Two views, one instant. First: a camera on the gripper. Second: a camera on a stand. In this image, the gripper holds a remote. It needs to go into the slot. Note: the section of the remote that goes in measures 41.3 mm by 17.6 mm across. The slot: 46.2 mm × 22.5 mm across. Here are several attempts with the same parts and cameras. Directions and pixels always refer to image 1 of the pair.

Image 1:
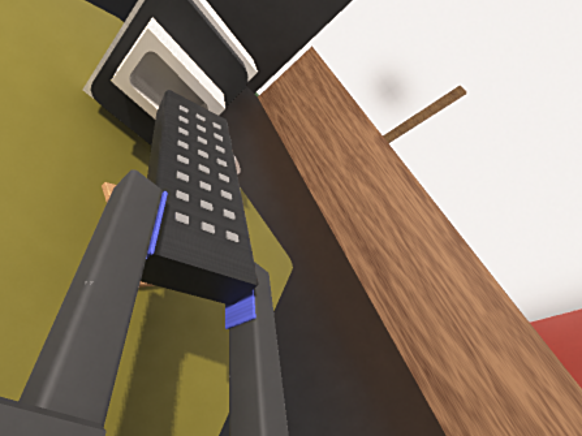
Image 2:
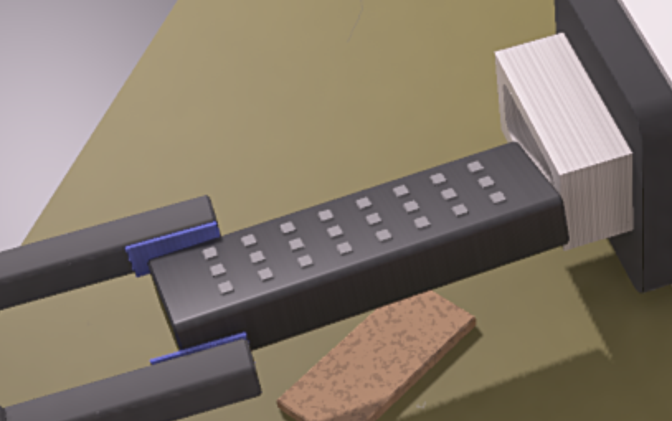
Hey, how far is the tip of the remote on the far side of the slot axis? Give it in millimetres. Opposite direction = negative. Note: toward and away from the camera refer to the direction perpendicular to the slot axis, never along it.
10.5
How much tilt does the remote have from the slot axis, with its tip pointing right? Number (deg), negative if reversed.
-2
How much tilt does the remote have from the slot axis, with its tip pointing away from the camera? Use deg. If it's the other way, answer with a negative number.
-1

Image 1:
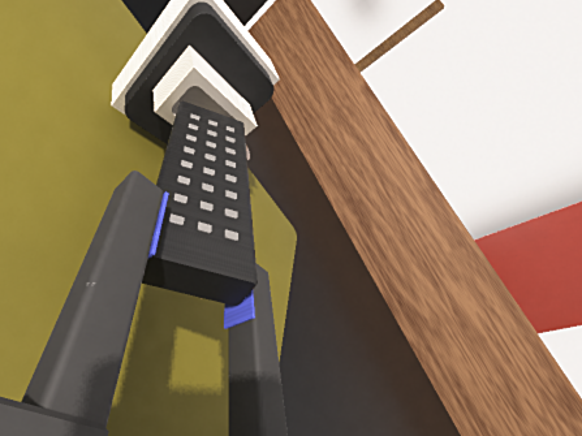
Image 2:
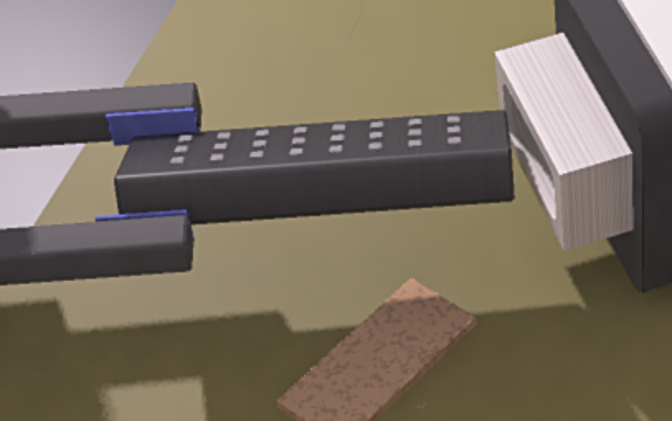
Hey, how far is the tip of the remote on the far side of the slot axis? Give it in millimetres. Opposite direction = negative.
-0.6
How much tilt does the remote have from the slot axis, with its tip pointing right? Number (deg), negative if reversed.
8
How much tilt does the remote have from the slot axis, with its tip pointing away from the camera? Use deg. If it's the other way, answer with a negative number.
14

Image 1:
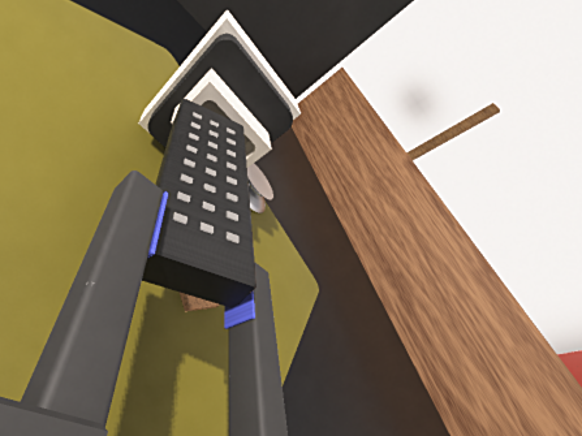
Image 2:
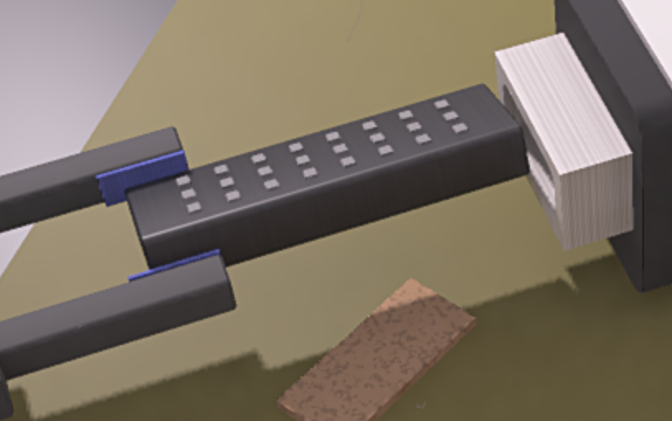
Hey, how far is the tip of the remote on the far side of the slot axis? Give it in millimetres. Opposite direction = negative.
-8.4
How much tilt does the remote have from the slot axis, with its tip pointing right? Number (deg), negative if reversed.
0
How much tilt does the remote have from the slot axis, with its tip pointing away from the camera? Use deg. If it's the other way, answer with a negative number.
0

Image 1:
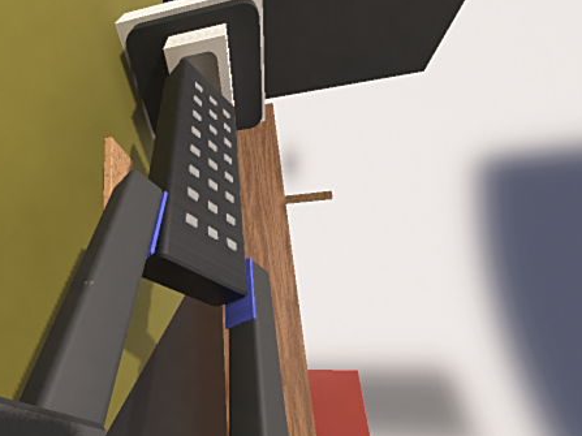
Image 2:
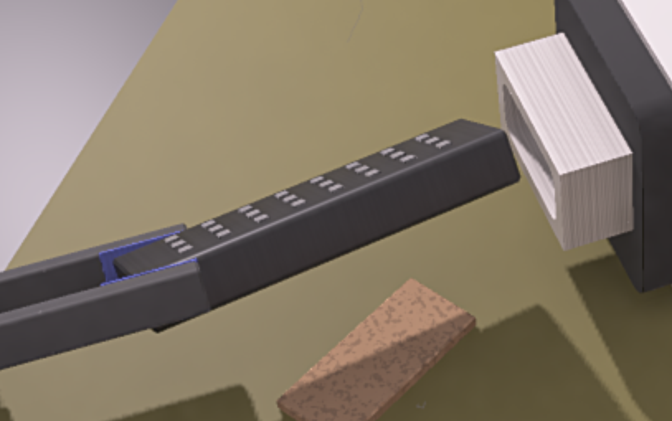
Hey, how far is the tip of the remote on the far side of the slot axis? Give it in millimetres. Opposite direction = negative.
-5.1
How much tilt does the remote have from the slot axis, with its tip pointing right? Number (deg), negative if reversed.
-3
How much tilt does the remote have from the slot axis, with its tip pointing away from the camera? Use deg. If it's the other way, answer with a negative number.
-8

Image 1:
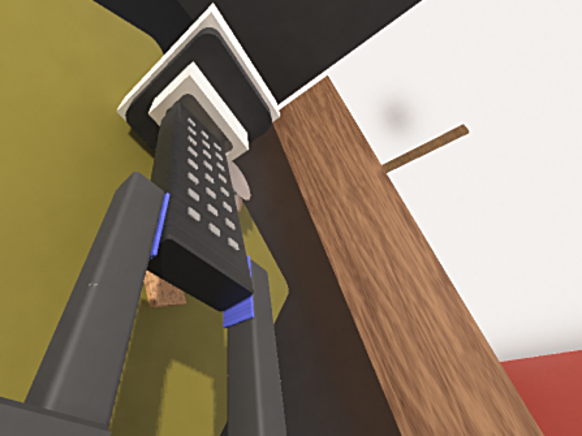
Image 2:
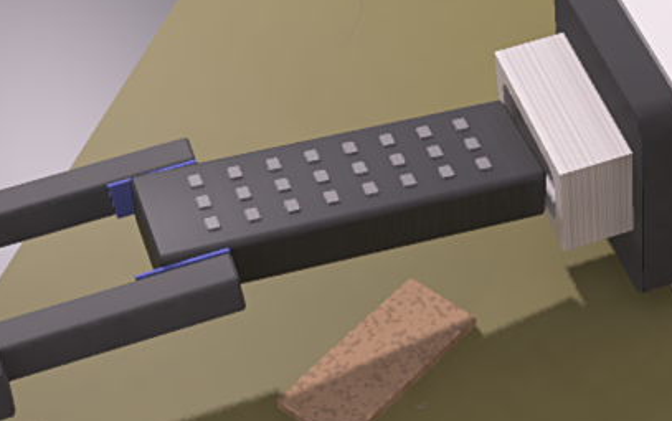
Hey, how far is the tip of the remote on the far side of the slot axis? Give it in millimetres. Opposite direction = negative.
1.5
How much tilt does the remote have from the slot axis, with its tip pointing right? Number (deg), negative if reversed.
-5
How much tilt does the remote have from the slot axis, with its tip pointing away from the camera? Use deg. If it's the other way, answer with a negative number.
4

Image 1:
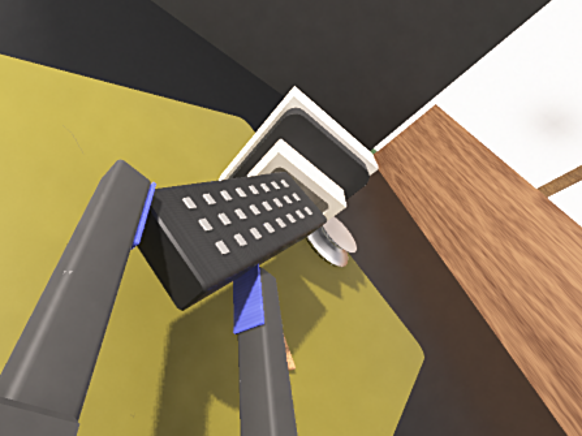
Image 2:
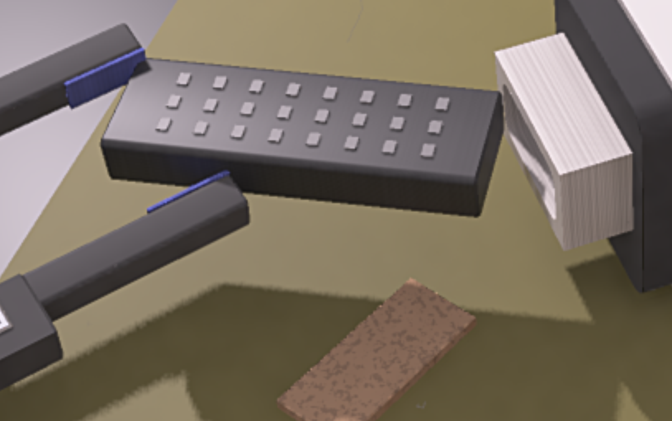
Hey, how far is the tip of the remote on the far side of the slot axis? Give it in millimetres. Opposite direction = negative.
-2.4
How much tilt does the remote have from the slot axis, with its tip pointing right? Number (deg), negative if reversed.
22
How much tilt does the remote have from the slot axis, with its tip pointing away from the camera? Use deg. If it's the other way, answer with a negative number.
22
